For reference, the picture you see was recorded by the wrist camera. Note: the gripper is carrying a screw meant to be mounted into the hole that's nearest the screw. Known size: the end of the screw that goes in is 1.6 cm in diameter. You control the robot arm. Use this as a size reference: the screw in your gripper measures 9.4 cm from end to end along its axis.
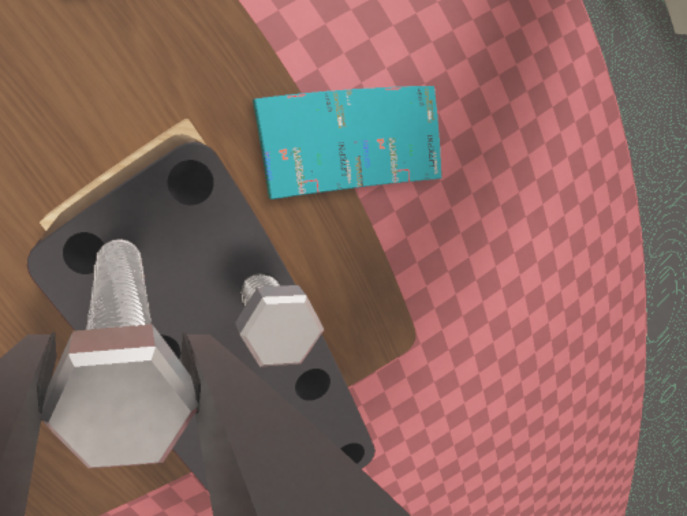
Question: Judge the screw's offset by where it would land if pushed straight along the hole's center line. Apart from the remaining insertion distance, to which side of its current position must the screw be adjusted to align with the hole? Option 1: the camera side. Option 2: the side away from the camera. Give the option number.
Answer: 2
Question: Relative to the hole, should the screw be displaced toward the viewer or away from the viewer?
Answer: Away from the viewer
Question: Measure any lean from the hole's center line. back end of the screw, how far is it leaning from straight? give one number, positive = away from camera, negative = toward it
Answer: -1.7°
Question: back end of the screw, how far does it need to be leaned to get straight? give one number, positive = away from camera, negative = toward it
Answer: +1.7°
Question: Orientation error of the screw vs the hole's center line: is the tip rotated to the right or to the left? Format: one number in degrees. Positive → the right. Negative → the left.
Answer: -2.5
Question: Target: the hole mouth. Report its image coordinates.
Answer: (84, 253)
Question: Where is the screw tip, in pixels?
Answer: (118, 260)
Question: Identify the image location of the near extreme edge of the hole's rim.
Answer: (90, 232)
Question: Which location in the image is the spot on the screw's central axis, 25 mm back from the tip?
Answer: (118, 284)
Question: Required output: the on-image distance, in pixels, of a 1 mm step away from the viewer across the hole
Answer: 2.5
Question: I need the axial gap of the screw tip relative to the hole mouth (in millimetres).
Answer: 10 mm
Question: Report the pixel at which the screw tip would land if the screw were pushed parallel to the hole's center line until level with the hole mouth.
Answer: (120, 252)
